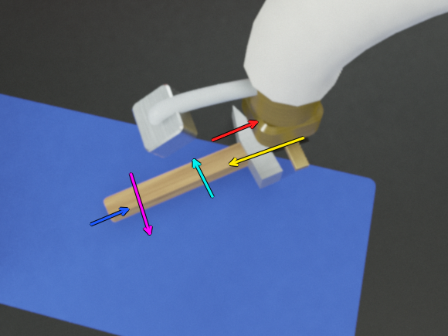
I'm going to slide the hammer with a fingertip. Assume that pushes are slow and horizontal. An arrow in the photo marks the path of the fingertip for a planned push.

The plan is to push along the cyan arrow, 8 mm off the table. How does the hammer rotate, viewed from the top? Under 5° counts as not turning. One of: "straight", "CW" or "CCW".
CW
